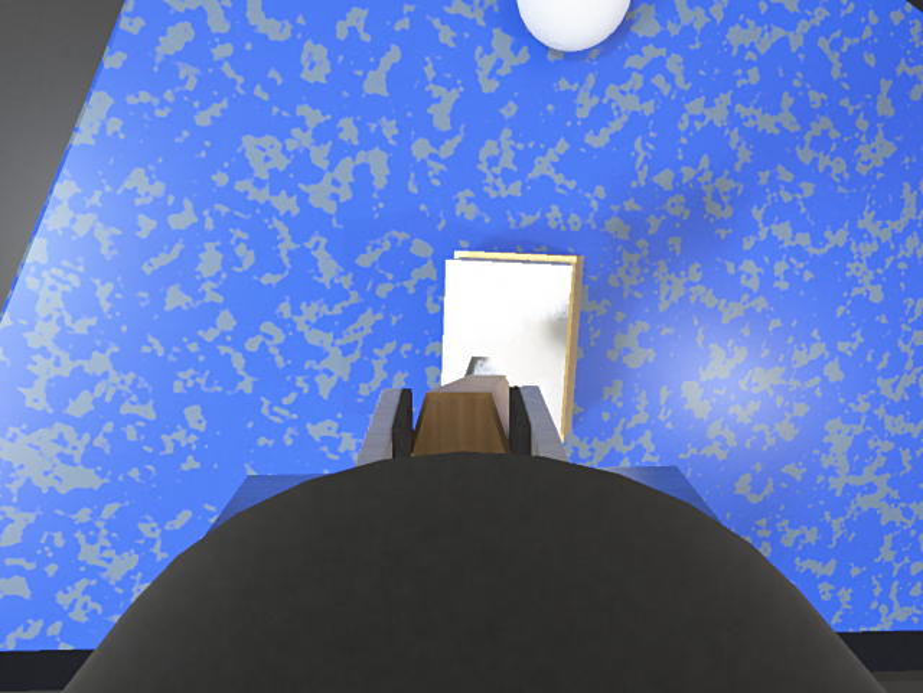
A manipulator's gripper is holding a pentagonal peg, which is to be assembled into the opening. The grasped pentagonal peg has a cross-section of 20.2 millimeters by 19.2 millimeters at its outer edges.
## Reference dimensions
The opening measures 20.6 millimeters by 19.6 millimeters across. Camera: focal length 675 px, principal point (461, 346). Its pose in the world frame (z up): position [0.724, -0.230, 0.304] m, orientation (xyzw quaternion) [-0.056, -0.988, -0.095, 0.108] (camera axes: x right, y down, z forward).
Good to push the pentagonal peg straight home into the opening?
Not yet. Swing the pentagonal peg's tail end 2 degrees left and 10 degrees down in the image, pivoting on its tip. Roll it 4 degrees clockwise, as seen from its tail end. Move the pentagonal peg 6.3 mm left and 4.3 mm down in the image. Then slide it straight in.
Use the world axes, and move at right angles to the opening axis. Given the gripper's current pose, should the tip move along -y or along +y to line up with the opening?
+y
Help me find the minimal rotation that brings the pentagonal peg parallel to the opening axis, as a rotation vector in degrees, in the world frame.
[-9, 3, 4]
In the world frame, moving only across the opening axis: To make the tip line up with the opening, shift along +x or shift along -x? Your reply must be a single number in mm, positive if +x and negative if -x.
6.2
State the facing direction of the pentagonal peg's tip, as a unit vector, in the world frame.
[-0.29, 0.21, -0.93]
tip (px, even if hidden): (487, 400)
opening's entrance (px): (485, 377)
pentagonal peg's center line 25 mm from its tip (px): (482, 406)
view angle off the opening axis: 13 degrees
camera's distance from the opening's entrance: 28.1 cm
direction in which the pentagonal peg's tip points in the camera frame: [0.09, 0.01, 1.00]
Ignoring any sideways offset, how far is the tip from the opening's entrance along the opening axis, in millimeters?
Hard to tell when looking along the axis: roughly 52 to 82 mm. A look from the side would settle it.
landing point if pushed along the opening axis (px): (500, 367)
